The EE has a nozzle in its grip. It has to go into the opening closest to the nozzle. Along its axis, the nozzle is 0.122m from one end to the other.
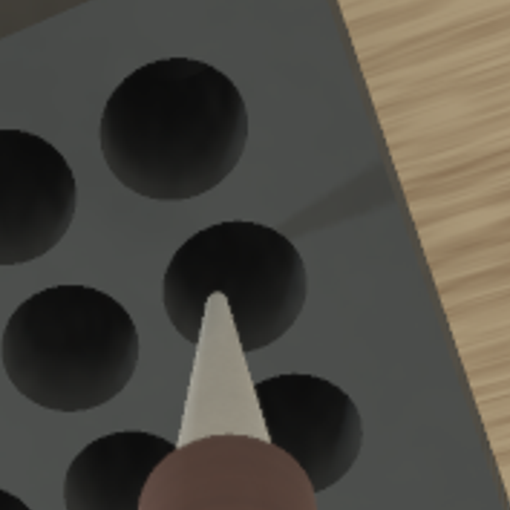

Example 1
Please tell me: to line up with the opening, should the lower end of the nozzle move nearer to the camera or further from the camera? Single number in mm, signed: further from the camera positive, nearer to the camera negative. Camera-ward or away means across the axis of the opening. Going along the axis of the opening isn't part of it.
2.8
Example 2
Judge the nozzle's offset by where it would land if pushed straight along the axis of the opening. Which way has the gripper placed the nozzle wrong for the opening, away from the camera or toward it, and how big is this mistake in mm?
Toward the camera, 2.8 mm.
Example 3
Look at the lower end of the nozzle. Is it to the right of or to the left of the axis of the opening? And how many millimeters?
Left, 1.9 mm
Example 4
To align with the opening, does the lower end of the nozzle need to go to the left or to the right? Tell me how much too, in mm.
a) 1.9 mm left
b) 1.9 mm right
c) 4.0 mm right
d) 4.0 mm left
b
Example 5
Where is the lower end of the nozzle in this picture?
(216, 301)
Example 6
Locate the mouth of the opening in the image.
(234, 288)
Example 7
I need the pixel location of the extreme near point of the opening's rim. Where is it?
(230, 221)
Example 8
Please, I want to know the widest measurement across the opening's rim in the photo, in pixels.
145 px
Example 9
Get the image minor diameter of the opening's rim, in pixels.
131 px
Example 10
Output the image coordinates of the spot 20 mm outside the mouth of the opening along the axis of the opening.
(238, 359)
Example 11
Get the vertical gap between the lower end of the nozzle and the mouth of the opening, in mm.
10.7 mm
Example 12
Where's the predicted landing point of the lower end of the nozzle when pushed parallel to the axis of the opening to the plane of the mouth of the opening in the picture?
(215, 266)
